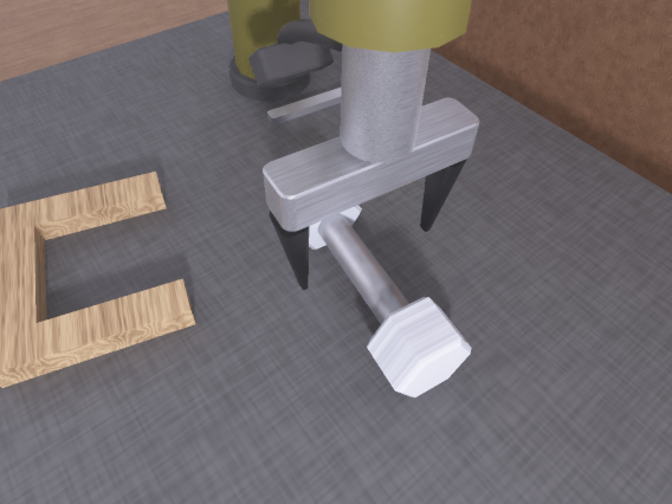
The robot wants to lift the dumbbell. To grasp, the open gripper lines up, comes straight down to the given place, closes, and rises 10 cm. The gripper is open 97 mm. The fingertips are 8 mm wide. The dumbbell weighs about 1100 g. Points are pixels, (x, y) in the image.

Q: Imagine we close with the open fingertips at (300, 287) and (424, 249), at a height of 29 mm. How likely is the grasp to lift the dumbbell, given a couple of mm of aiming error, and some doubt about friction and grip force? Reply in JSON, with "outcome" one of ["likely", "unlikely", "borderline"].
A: {"outcome": "borderline"}
